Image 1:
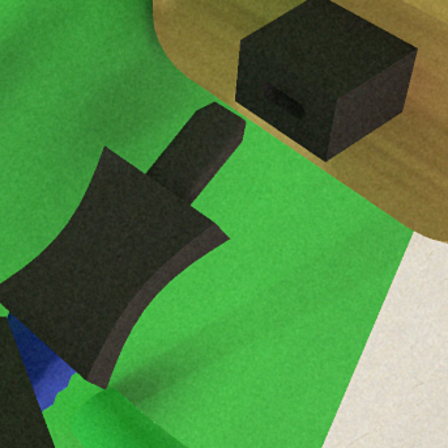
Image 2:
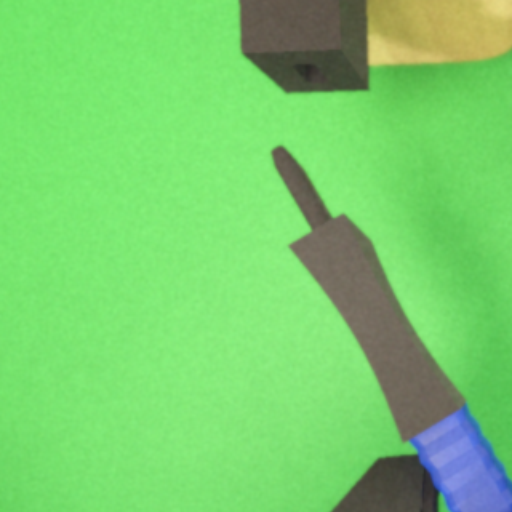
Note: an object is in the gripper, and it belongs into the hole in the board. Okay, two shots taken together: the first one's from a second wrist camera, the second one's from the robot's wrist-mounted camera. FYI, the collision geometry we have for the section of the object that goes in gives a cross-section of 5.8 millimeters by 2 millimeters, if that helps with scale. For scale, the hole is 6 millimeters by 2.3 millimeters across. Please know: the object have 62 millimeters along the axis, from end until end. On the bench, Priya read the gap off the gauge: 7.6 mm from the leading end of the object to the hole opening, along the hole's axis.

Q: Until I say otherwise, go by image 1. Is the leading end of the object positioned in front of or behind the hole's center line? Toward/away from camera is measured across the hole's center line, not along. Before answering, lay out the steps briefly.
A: Image 1: tip at (230, 112), hole at (282, 100)
Image 2: tip at (281, 153), hole at (311, 73)
Let g be the gap along the axis, d the offset away from image 1's camera, and s the offset downward in image 1
s ≈ -1.8 mm
In image 1 it looks 4.7 mm out along the axis: 0.82 g + 0.57 d + 0.01 s = 4.7
In image 2 it looks -3.1 mm across the axis (right is positive): 0.94 d + 0.33 s = -3.1
Solving: g = 7.6 mm, d = -2.7 mm
Final answer: in front
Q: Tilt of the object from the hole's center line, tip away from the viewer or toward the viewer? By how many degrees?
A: toward, 23°
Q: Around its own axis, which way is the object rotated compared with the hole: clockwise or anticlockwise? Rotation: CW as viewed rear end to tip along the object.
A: clockwise
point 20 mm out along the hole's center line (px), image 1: (136, 191)
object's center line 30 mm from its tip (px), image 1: (46, 338)
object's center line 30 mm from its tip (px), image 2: (437, 417)
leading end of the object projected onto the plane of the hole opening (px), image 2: (278, 75)
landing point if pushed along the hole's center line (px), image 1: (285, 77)
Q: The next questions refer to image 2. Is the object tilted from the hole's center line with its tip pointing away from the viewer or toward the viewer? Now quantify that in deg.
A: away, 13°
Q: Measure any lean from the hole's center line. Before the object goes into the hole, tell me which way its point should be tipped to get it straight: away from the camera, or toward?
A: Toward
